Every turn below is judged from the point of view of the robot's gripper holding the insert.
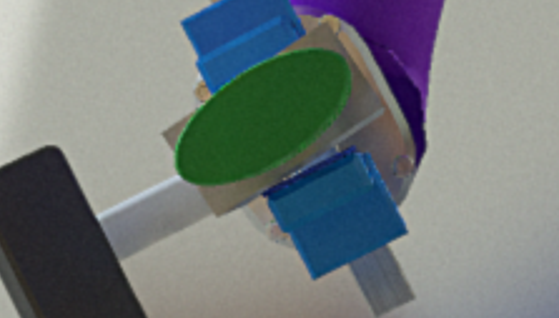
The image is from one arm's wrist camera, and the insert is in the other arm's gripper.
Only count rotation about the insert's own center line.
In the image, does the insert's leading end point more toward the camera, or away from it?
toward
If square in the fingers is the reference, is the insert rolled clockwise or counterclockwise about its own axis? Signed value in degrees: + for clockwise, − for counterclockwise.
7
